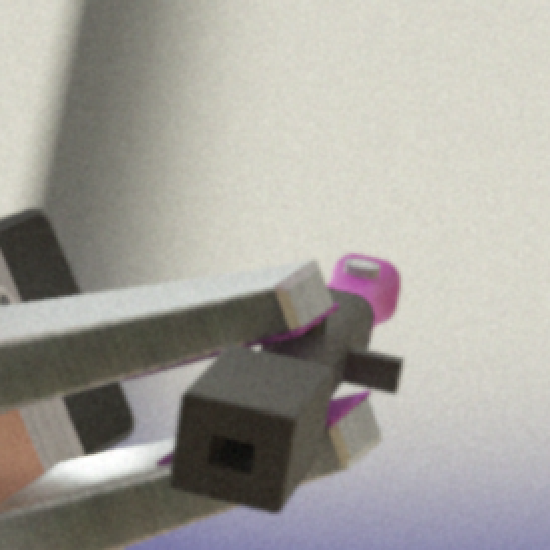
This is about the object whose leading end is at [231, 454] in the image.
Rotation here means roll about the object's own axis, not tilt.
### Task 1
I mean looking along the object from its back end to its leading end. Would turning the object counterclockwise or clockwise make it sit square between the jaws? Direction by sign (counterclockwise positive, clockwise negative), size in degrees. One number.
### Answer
-31
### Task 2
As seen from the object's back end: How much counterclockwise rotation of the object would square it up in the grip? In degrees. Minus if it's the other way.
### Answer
-31
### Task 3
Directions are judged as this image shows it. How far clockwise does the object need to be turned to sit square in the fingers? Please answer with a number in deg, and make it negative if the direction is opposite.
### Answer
-31
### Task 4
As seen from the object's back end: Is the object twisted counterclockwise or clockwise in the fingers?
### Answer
Counterclockwise
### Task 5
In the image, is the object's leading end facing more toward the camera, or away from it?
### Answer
Toward
